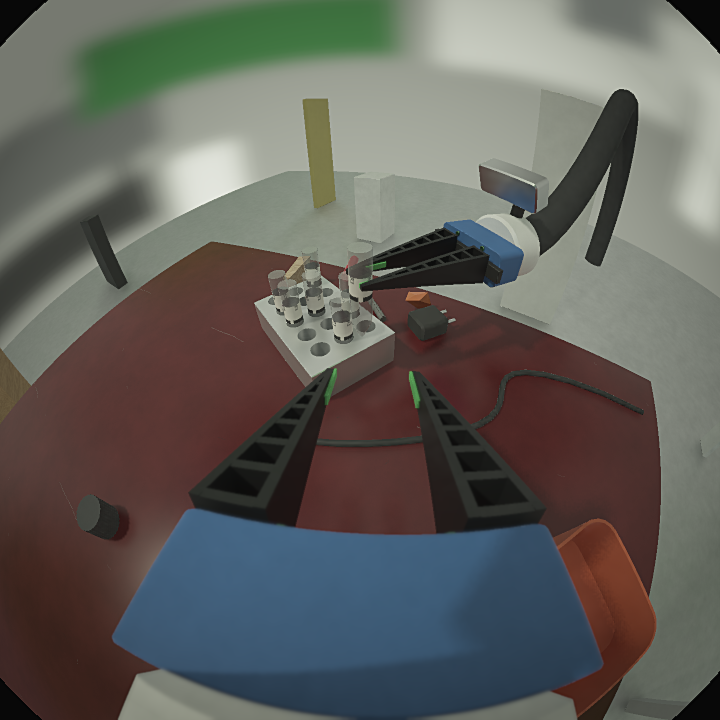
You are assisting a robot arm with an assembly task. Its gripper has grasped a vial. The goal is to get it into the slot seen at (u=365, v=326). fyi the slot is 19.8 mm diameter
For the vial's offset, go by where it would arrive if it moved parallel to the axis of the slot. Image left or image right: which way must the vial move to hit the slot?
Image right
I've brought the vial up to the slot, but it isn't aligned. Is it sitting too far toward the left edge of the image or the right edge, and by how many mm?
The left edge, 4.4 mm
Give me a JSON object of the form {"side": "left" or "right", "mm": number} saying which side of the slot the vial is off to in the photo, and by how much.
{"side": "left", "mm": 4.4}
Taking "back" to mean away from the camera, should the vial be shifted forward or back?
back
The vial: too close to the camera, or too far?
Too close
